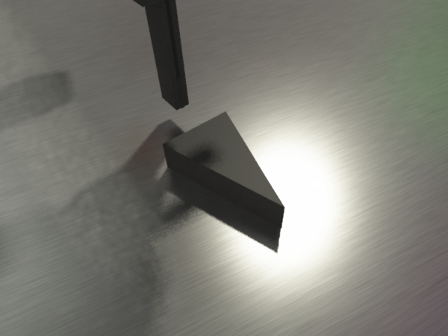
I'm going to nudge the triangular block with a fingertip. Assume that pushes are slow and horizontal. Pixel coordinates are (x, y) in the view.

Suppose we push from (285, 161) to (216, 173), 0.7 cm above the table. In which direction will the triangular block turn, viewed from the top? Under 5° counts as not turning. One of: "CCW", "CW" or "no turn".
CW
